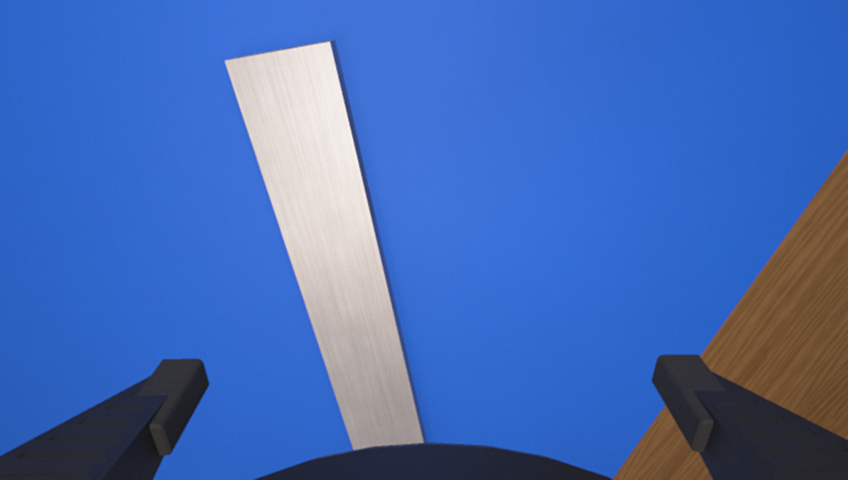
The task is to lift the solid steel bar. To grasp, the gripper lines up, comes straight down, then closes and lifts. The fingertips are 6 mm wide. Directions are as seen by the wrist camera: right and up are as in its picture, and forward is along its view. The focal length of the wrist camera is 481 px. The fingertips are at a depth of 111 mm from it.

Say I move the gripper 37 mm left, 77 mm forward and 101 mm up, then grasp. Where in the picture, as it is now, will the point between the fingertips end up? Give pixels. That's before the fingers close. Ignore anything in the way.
(332, 59)

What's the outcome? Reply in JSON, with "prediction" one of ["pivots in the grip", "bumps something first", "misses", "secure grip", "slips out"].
{"prediction": "pivots in the grip"}
